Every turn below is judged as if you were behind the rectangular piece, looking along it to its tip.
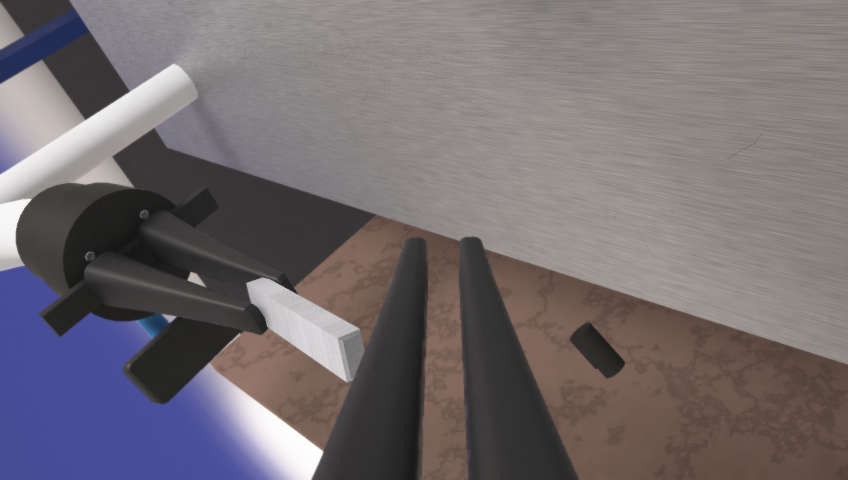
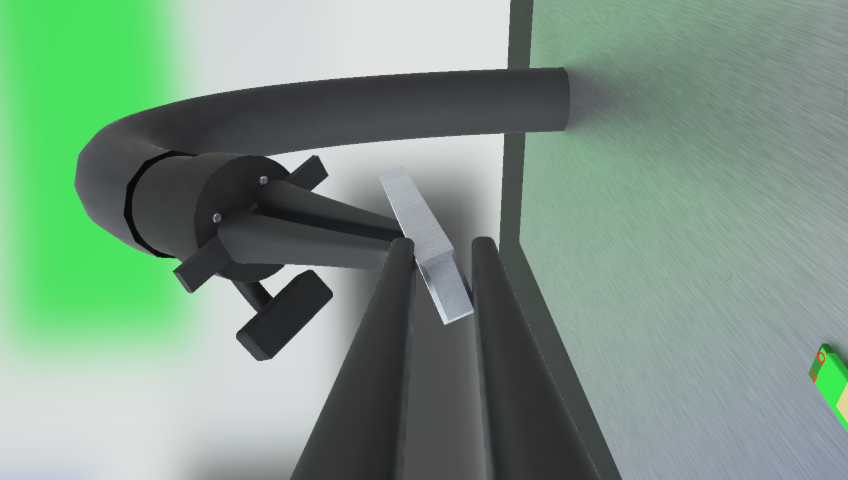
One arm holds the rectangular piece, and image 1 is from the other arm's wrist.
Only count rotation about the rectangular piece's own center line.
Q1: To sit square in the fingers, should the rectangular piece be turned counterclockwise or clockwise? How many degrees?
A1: clockwise, 20 deg

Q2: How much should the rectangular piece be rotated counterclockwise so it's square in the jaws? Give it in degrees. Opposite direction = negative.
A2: -20
